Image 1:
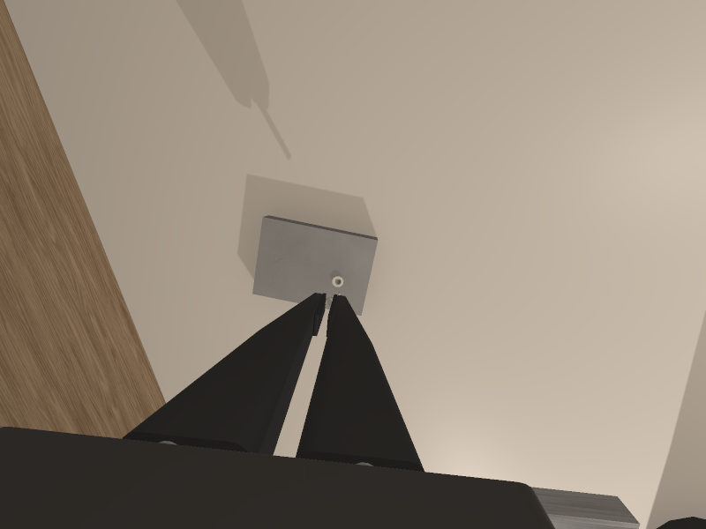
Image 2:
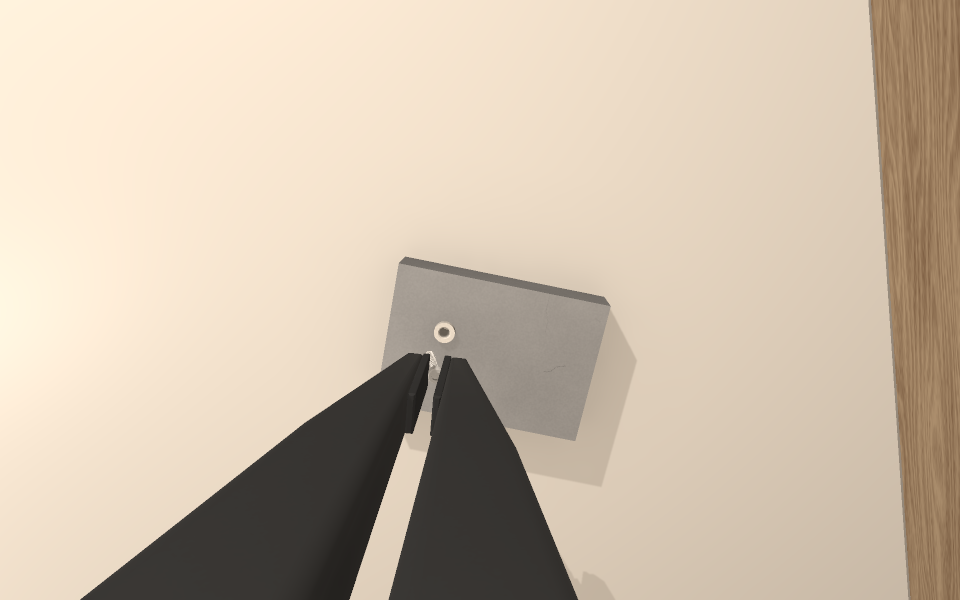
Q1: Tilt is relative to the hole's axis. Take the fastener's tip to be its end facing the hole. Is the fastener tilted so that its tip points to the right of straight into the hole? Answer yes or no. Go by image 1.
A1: yes

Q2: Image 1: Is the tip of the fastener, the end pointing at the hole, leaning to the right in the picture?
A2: Yes

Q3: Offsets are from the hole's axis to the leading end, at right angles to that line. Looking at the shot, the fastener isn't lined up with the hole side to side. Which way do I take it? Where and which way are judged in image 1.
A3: Left

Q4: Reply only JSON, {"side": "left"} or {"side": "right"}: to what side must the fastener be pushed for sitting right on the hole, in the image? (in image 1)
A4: {"side": "left"}
